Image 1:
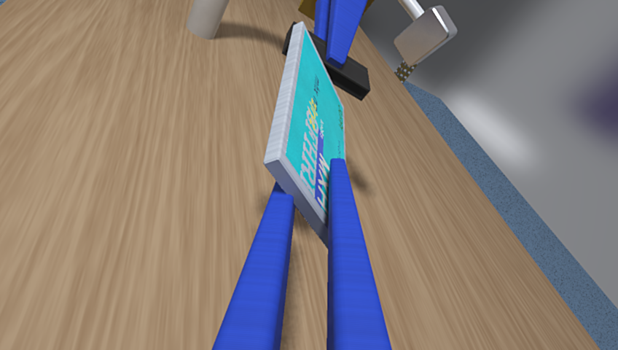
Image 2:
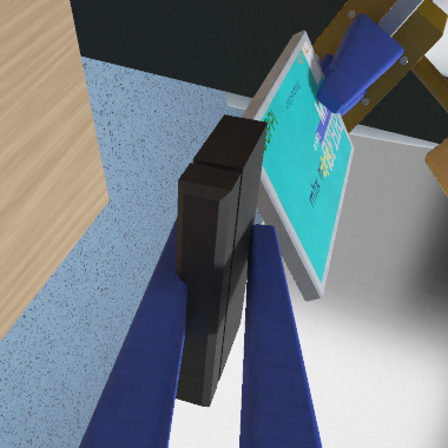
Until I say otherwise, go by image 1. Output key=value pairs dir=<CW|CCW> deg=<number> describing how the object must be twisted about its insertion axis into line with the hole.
dir=CCW deg=33
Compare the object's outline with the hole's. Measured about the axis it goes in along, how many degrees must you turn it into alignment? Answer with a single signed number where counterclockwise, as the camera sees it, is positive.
+33 degrees
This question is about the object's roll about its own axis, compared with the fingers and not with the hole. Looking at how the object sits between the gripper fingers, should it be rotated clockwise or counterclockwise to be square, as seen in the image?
Clockwise
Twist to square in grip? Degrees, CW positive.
+28°
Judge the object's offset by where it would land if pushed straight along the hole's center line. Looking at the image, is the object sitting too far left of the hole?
Yes
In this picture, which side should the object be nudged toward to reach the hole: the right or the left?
It should be nudged toward the right.
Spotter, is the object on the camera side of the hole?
Yes
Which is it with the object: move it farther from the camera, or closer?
Move it farther from the camera, 14 mm.
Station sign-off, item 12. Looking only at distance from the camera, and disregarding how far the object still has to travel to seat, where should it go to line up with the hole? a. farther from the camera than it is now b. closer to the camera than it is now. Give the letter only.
a
